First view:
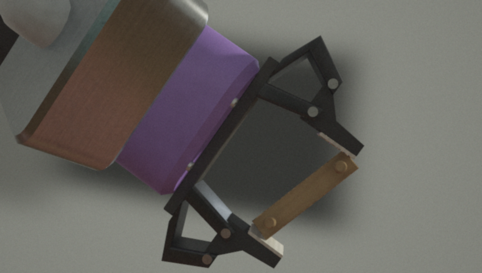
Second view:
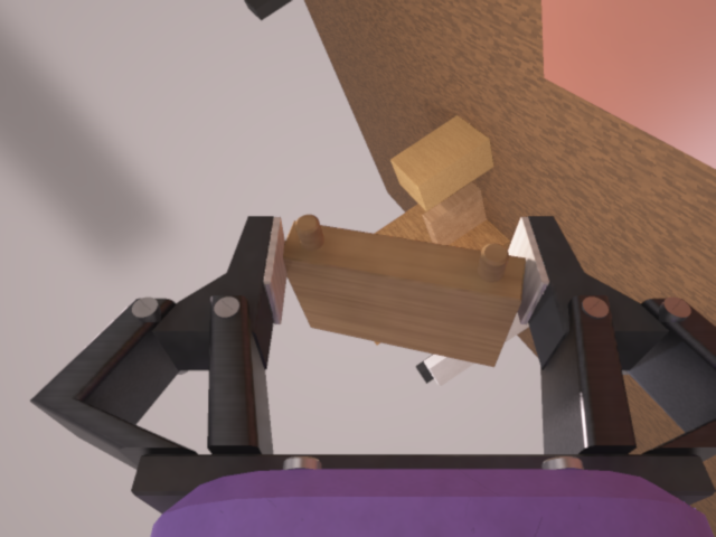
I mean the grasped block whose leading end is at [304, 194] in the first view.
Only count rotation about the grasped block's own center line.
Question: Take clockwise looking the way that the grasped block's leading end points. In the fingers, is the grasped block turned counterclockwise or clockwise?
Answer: Counterclockwise
